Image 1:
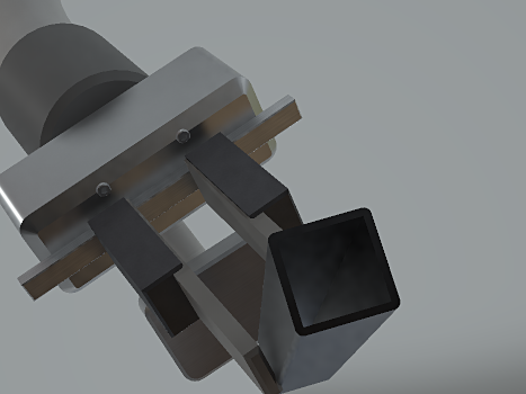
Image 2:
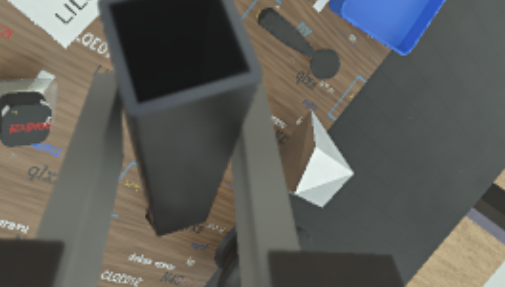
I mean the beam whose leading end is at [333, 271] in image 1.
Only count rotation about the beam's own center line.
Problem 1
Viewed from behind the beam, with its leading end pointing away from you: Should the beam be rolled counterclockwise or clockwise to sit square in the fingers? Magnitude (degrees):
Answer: 19° clockwise

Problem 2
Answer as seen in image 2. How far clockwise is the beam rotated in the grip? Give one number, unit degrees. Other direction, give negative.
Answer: -19

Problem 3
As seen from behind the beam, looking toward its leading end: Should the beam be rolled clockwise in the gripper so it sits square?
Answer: Yes

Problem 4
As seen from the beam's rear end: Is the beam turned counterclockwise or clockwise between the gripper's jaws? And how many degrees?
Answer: 19° counterclockwise
